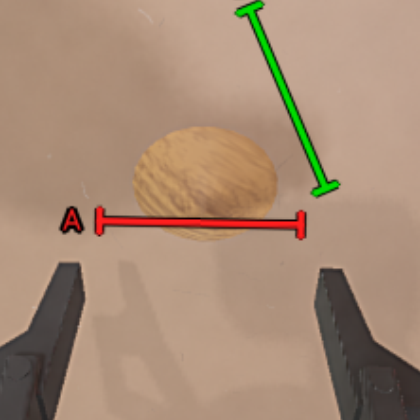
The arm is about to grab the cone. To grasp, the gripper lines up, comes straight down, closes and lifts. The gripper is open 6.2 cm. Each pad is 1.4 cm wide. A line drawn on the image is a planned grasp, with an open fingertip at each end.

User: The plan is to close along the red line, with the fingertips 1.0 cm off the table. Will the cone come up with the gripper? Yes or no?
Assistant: No
